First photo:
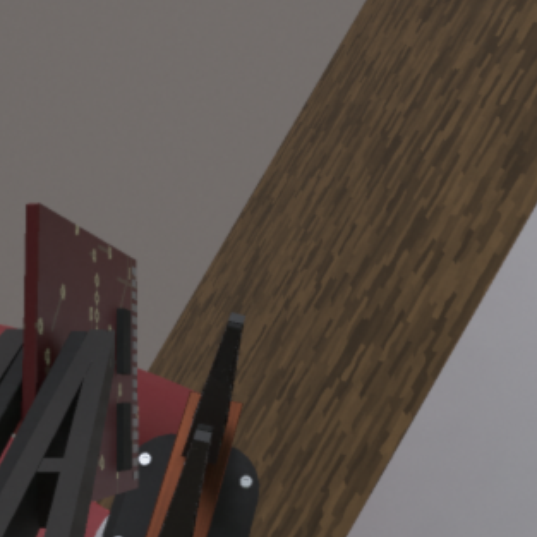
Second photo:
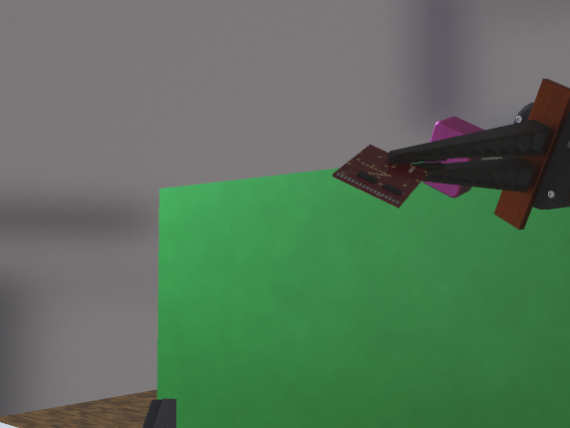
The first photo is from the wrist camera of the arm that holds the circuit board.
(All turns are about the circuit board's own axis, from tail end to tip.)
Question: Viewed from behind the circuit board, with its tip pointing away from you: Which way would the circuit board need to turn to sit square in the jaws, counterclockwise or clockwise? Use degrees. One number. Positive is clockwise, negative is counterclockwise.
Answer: 6

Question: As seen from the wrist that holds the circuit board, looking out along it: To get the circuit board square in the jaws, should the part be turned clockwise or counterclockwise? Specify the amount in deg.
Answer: clockwise, 6°
